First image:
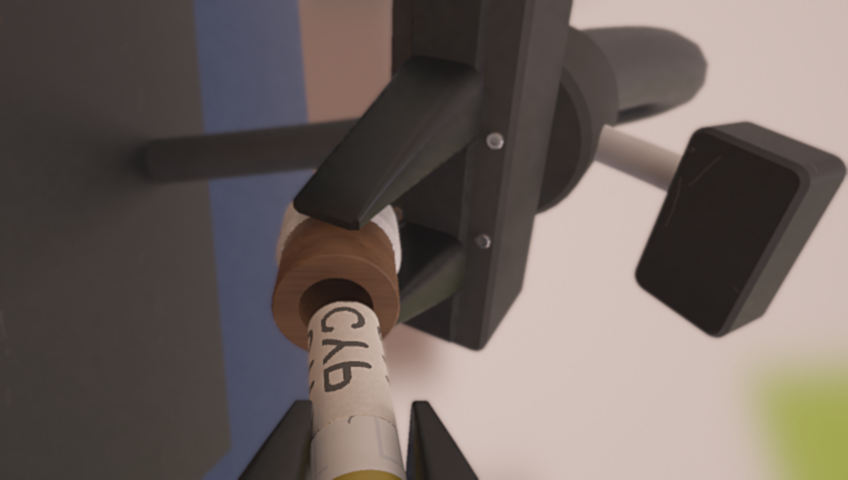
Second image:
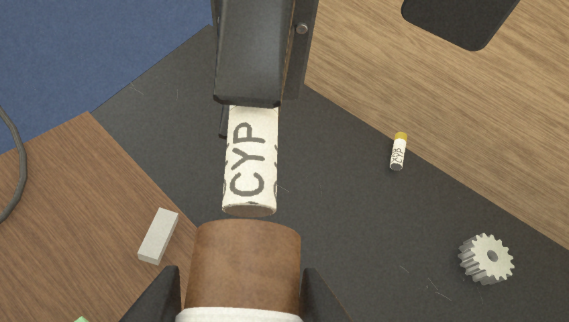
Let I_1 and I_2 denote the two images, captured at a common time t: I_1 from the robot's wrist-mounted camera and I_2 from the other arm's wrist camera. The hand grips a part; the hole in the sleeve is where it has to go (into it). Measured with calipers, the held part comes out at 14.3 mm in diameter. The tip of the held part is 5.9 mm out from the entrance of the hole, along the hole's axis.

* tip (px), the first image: x=343, y=327
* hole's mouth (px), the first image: x=336, y=308
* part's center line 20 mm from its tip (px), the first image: x=351, y=403
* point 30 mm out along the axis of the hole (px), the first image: x=330, y=417
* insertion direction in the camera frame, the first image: [-0.09, -0.49, 0.87]
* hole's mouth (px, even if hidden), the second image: x=248, y=235
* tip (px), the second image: x=249, y=211
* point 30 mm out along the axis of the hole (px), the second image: x=257, y=136
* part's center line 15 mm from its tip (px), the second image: x=251, y=159
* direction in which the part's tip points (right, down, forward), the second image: [-0.01, 0.92, -0.39]
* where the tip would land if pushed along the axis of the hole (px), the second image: x=247, y=233
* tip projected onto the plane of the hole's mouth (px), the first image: x=344, y=310

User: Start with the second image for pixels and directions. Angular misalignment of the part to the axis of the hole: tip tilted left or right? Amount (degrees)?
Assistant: right, 2.5 degrees

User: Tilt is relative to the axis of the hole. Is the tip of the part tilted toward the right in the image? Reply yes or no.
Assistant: yes

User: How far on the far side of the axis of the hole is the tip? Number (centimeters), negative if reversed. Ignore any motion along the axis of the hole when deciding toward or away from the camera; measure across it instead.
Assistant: -0.17

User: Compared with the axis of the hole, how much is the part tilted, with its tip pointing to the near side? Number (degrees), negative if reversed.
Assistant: -4.9

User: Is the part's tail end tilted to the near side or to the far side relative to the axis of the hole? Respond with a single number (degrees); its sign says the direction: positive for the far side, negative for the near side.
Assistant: -4.9

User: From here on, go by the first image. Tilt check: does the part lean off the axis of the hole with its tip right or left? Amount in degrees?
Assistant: left, 5.1 degrees

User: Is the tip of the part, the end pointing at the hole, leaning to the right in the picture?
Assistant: No
